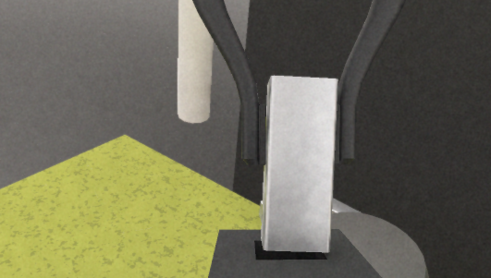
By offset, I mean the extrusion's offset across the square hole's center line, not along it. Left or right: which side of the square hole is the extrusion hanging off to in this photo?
right
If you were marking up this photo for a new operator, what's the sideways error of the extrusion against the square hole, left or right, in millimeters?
Right, 1.6 mm
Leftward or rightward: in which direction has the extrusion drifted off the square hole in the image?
Rightward
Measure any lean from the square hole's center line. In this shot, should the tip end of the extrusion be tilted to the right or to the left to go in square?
It should be tilted to the right.
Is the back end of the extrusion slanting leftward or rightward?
It slants rightward.
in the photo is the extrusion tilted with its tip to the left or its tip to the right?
left
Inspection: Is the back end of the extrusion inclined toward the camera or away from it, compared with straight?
The back end is inclined 4° away from the camera.
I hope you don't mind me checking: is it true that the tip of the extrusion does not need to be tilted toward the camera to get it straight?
Yes
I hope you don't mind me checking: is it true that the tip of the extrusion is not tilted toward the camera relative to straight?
No
